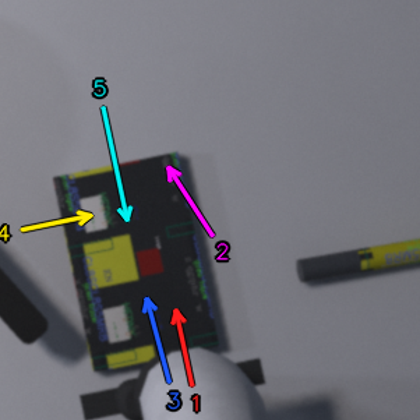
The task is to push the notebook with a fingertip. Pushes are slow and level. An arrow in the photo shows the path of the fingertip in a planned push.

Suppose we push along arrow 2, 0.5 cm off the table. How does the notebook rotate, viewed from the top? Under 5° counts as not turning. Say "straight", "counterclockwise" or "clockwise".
counterclockwise
